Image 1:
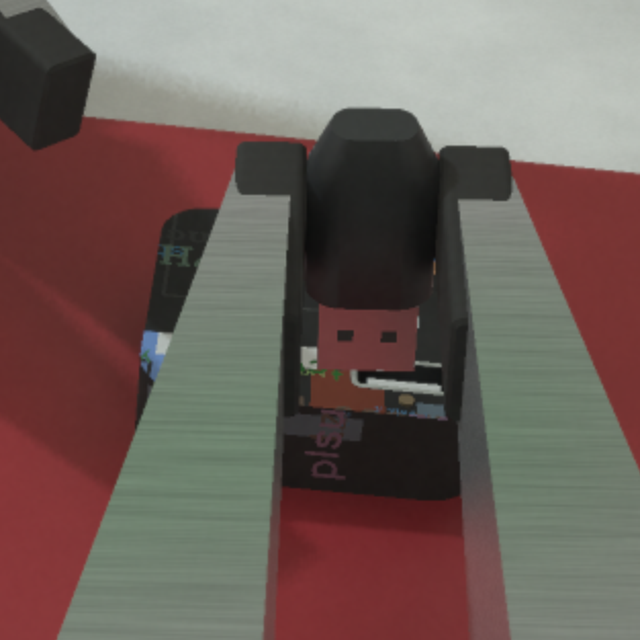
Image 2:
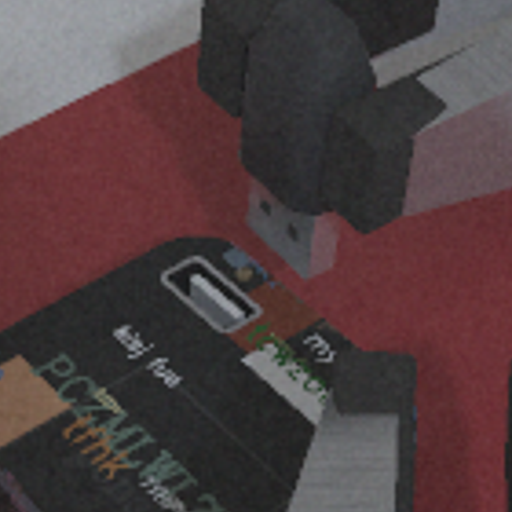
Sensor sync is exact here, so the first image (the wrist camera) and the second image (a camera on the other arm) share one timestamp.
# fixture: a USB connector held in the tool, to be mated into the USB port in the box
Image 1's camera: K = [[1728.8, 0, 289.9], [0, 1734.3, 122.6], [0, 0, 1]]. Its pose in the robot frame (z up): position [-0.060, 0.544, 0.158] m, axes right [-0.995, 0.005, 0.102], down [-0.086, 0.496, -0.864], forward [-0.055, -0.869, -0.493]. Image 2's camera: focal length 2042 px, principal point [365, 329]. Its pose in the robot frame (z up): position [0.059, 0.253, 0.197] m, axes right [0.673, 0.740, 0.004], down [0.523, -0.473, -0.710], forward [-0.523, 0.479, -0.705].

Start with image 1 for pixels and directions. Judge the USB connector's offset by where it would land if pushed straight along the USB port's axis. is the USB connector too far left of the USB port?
yes
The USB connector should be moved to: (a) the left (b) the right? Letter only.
b
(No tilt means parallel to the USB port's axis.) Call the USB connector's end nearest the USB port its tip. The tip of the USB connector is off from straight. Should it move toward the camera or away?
toward
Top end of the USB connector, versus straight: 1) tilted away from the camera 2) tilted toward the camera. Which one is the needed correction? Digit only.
1
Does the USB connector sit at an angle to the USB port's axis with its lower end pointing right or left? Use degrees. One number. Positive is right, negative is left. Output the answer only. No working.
5
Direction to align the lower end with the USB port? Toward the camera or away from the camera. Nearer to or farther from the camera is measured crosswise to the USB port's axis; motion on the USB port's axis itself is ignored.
Away
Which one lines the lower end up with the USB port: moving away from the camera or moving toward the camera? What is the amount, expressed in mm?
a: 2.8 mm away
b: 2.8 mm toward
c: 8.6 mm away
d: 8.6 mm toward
c
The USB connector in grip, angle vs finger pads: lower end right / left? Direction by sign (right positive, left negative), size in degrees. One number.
0
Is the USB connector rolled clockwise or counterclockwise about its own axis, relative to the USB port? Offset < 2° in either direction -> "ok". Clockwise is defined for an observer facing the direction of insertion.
ok
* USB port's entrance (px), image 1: [404, 375]
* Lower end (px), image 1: [365, 359]
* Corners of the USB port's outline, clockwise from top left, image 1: [356, 359], [451, 368], [453, 392], [357, 383]
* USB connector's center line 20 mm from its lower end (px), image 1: [370, 230]
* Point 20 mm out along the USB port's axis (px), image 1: [426, 248]
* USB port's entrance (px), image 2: [210, 294]
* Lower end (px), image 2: [289, 245]
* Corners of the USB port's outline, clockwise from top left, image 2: [164, 277], [196, 259], [257, 312], [225, 330]
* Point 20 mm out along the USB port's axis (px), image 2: [202, 173]
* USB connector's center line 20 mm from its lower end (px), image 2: [304, 122]
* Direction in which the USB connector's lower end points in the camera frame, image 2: [-0.12, 0.68, 0.72]
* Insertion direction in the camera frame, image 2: [0.00, 0.71, 0.70]
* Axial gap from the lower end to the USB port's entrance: 8.0 mm
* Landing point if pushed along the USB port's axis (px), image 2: [290, 292]
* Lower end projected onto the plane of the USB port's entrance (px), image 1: [357, 409]
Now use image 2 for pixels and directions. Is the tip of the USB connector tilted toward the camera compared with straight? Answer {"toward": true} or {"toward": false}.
{"toward": false}
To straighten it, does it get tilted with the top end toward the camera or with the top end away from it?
Top away
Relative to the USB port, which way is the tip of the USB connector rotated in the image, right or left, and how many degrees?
Left, 6 degrees
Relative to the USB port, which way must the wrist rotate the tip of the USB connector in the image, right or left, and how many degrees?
Right, 6 degrees
